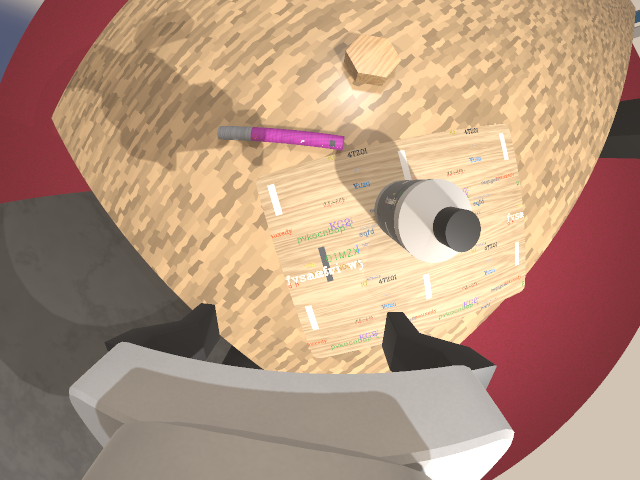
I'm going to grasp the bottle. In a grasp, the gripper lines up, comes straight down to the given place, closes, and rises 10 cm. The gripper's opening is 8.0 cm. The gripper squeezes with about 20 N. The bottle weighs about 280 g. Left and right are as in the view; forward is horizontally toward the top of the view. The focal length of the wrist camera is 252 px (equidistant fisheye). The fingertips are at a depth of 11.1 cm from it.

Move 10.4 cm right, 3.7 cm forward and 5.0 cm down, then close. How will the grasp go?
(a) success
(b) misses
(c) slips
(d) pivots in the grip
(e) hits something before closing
a

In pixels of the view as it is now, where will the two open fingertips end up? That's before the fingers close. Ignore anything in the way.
[408, 229] and [505, 234]

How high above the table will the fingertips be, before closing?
13.1 cm
